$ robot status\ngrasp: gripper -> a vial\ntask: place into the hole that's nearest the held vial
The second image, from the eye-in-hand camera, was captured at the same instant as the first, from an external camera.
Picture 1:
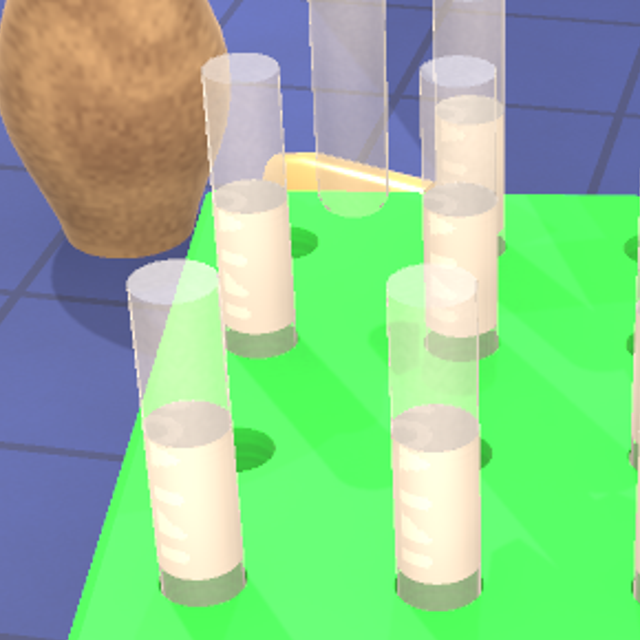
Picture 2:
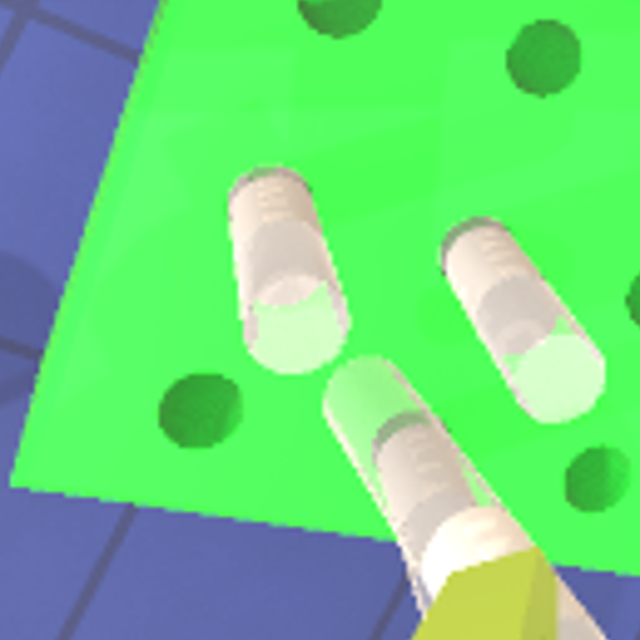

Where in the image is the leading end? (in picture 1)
(353, 198)

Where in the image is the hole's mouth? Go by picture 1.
(283, 243)

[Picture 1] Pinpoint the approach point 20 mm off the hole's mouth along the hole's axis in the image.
(274, 102)

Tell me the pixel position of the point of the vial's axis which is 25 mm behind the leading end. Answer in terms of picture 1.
(347, 21)

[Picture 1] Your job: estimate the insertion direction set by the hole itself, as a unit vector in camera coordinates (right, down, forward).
[0.00, 0.81, 0.58]

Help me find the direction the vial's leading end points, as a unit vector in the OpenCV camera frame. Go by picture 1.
[-0.03, 0.71, 0.70]

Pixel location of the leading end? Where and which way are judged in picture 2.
(361, 392)

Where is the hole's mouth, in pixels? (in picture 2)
(201, 410)

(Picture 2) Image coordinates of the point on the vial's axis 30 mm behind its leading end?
(463, 540)

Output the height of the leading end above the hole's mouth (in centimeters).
1.35 cm

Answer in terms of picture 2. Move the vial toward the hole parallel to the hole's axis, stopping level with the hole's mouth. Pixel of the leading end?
(346, 343)

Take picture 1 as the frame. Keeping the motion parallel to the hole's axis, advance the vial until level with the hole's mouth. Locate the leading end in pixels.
(358, 293)

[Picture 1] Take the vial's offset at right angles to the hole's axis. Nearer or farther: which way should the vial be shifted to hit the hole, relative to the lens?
Farther

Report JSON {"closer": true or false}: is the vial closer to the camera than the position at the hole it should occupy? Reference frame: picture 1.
{"closer": true}

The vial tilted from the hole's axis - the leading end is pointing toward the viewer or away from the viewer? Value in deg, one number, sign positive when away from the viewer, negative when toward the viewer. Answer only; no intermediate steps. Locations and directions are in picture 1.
9

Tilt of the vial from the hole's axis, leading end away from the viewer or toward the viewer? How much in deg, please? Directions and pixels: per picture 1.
away, 9°

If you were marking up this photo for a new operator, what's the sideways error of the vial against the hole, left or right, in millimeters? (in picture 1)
Right, 9.2 mm

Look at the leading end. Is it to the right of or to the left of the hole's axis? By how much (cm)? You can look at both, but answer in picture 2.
right, 1.66 cm
